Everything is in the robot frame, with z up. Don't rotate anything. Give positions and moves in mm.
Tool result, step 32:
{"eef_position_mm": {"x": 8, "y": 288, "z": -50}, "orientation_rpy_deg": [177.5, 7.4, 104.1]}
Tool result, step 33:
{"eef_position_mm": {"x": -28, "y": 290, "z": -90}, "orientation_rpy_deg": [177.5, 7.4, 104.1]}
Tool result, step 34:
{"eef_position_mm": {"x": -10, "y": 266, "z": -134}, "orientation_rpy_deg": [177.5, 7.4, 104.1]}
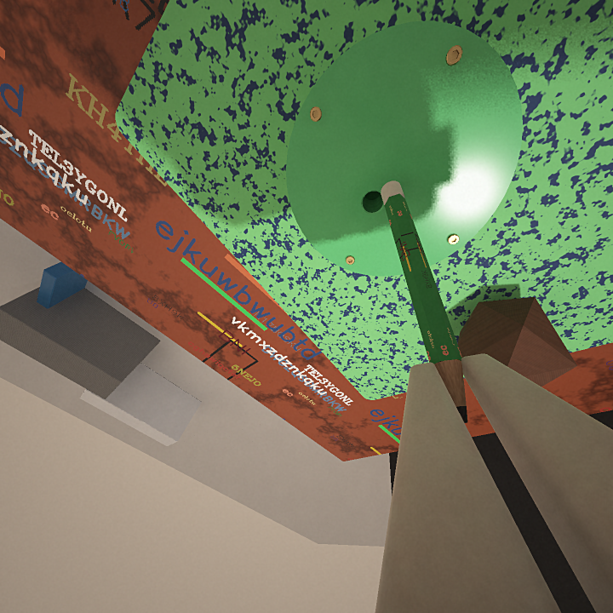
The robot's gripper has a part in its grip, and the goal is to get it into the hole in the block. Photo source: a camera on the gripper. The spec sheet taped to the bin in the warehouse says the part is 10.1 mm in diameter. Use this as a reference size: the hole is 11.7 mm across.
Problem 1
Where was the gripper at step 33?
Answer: {"x": -28, "y": 290, "z": -90}
